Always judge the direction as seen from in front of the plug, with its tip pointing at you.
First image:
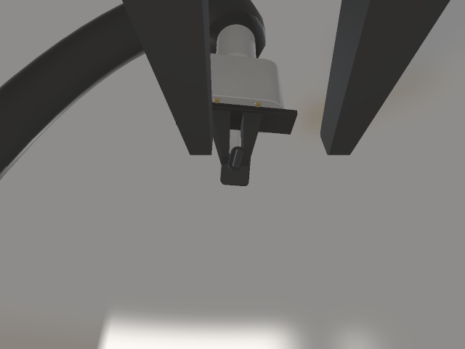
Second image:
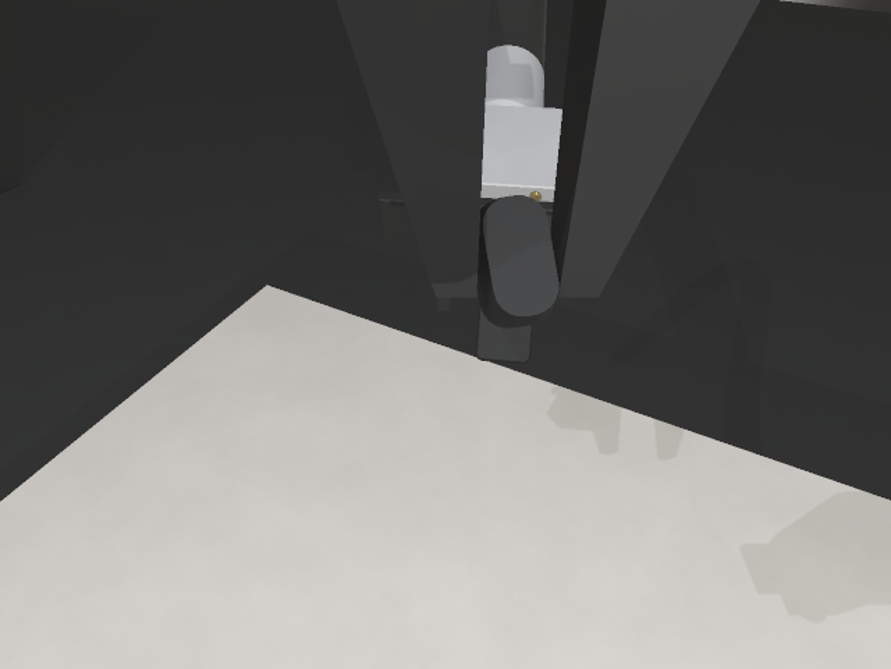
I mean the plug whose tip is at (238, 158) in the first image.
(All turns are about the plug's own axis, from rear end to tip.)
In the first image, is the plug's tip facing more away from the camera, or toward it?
Toward
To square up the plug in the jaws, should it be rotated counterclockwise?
Yes
